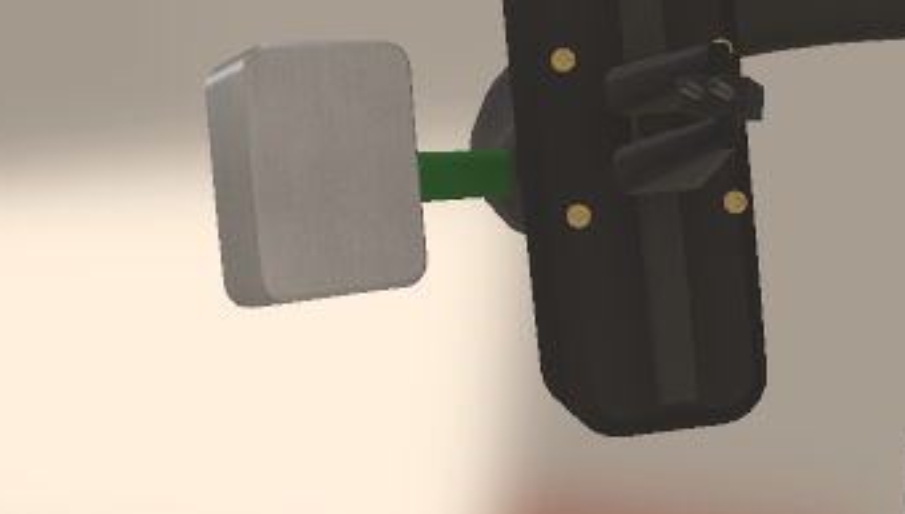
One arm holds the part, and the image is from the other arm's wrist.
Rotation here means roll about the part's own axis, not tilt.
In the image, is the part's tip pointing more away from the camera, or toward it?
toward
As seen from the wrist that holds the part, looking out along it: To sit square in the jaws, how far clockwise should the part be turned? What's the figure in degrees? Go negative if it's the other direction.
+7
